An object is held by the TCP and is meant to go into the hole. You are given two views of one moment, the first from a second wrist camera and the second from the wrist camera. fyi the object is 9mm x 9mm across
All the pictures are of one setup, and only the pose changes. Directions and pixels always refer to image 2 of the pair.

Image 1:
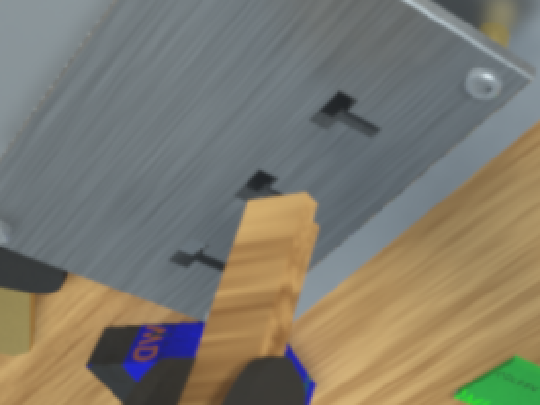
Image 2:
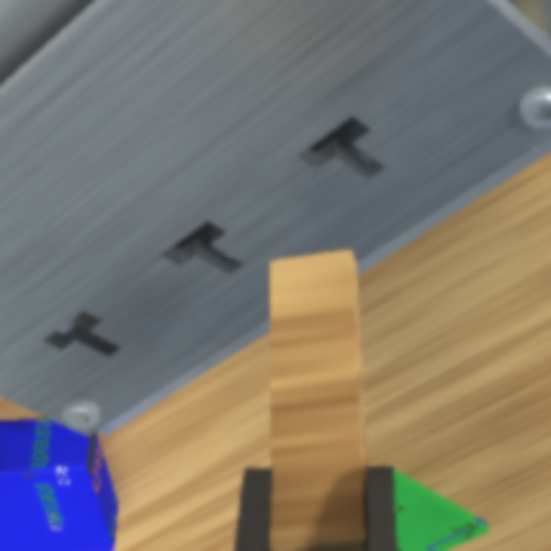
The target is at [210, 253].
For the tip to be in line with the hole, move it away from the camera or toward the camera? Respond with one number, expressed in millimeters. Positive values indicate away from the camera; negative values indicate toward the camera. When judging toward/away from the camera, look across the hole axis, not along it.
16.4

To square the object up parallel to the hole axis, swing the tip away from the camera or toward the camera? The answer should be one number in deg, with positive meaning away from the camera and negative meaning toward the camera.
7

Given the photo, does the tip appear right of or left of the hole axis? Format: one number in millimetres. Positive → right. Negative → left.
13.1

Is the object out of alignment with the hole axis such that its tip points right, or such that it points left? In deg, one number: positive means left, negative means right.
0

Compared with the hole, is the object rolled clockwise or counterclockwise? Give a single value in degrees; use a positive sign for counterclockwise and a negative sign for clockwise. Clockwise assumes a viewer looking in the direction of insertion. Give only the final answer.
-33

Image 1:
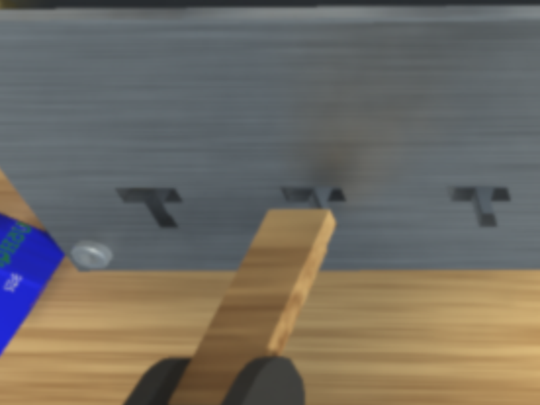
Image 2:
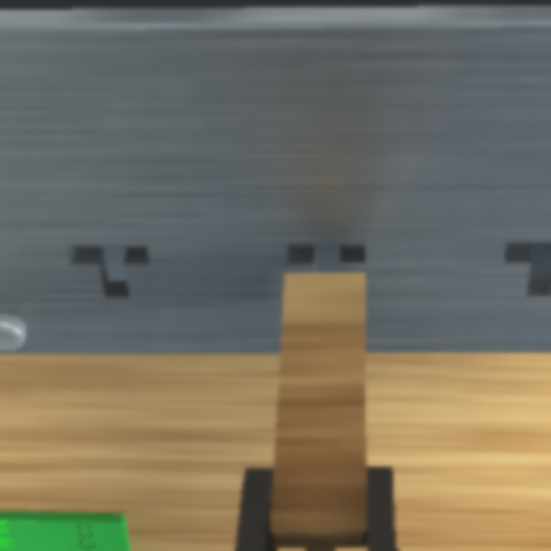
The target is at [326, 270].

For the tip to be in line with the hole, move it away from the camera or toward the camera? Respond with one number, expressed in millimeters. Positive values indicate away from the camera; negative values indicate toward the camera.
0.0

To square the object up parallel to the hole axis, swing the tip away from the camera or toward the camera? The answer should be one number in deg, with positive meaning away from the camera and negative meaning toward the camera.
0

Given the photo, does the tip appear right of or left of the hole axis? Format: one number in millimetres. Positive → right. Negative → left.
0.0

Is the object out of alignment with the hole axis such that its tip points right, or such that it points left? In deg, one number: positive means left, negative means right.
0

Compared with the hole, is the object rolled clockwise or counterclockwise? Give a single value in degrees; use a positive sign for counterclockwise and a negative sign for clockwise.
0

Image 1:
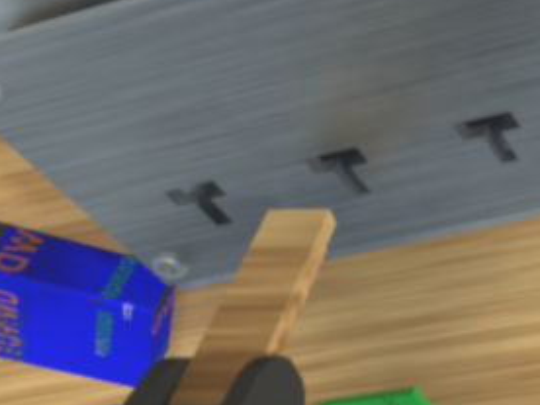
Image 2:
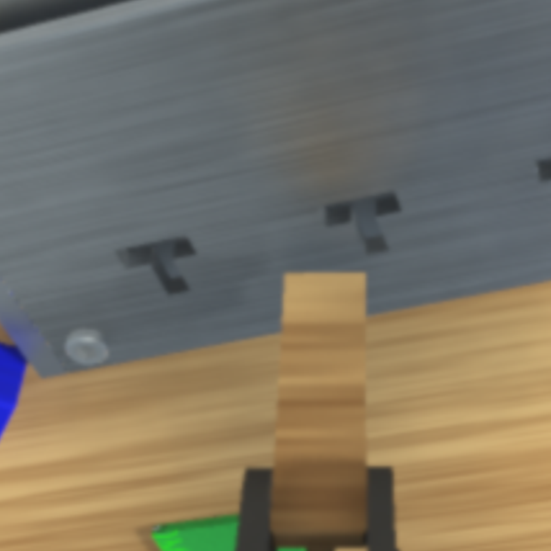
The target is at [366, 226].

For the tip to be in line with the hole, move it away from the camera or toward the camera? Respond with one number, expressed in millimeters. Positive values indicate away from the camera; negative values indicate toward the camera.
-4.7

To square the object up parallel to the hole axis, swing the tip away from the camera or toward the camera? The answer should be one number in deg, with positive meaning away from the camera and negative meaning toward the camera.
0

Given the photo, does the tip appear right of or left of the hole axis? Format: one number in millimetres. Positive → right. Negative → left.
-4.6

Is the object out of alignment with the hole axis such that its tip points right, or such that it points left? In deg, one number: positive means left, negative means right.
0

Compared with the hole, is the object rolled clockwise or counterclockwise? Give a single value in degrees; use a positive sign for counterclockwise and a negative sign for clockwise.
-16
